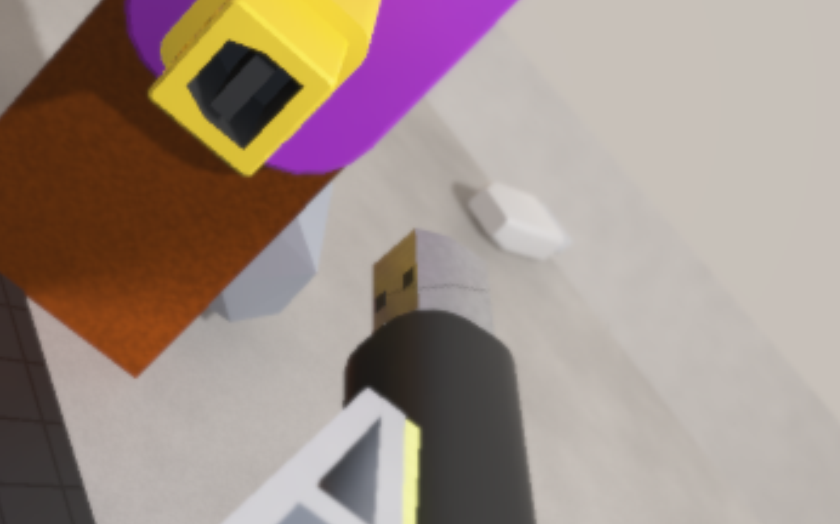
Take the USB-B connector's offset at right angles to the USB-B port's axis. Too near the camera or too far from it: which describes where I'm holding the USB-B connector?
Too far from it.
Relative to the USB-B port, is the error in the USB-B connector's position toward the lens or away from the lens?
Away from the lens
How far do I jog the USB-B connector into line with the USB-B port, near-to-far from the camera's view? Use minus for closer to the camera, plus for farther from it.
-10.4 mm
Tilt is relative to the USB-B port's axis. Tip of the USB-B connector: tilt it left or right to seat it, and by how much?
Right by 7°
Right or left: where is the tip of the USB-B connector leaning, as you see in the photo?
left
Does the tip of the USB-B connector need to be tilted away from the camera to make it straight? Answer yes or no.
yes
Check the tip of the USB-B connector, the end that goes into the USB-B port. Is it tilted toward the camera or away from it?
Toward the camera
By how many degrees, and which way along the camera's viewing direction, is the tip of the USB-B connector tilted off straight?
13° toward the camera
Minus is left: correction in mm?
-19.3 mm
